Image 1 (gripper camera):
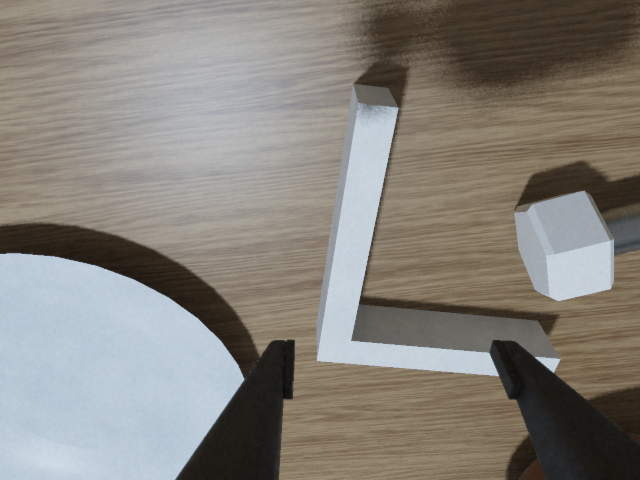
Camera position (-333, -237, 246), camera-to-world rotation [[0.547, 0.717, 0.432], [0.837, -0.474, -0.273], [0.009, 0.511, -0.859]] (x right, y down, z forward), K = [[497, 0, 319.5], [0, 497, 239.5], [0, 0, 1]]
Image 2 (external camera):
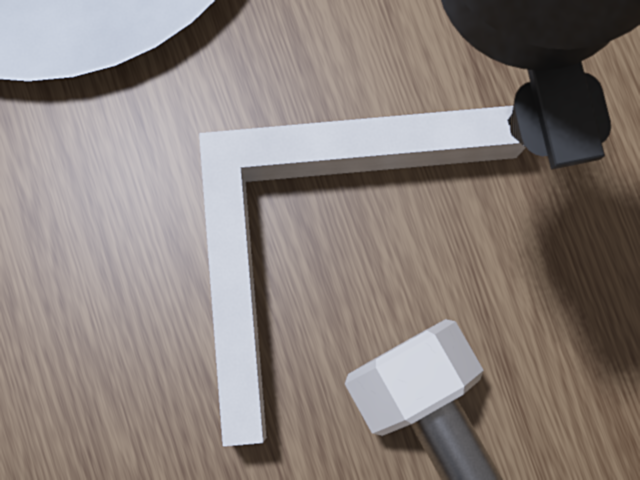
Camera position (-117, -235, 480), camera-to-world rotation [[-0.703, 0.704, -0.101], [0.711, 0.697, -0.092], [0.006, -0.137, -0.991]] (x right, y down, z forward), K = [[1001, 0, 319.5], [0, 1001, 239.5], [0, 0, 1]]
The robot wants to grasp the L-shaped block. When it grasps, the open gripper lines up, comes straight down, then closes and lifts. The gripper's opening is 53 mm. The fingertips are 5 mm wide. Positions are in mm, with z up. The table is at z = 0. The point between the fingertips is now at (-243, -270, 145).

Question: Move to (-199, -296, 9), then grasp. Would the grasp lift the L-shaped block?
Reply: Yes.

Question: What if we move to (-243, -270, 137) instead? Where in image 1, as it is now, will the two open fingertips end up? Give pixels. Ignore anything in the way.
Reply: (296, 325) and (481, 326)

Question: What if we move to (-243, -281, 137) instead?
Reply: (267, 339) and (449, 340)

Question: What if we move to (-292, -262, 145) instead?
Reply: (202, 192) and (440, 193)
